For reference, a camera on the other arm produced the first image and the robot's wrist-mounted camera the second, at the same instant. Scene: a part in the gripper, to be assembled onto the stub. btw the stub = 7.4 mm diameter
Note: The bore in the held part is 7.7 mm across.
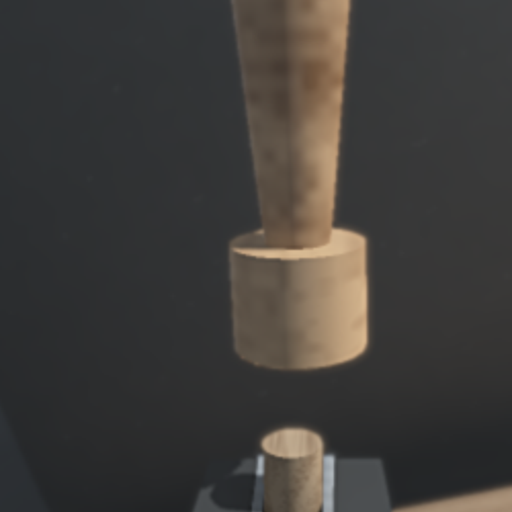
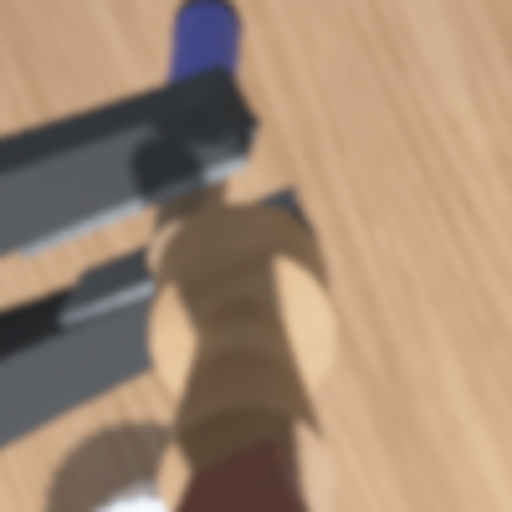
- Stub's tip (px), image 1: (292, 442)
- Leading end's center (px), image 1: (300, 346)
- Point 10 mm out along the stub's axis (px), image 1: (290, 368)
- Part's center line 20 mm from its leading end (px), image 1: (296, 187)
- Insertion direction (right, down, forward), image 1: [0.01, 0.94, 0.33]
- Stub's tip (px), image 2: (186, 257)
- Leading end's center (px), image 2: (241, 282)
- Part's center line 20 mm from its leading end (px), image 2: (244, 366)
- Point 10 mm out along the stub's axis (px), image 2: (182, 296)
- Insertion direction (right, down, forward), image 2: [-0.04, -0.44, 0.90]
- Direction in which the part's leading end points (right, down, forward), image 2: [-0.06, -0.42, 0.91]
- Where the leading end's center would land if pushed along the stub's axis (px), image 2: (242, 242)
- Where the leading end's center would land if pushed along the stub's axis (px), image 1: (301, 421)
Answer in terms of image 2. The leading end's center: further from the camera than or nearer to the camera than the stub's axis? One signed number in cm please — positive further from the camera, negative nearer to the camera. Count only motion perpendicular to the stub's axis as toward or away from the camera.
-0.20
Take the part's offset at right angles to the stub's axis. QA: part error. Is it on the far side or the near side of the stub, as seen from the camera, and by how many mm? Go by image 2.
Near side, 2.0 mm
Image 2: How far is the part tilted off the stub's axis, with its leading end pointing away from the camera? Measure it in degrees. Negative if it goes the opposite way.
1
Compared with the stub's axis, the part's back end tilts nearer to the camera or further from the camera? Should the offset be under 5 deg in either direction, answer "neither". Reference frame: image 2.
neither
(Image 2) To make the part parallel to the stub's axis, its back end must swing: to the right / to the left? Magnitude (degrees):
Left, 1 deg
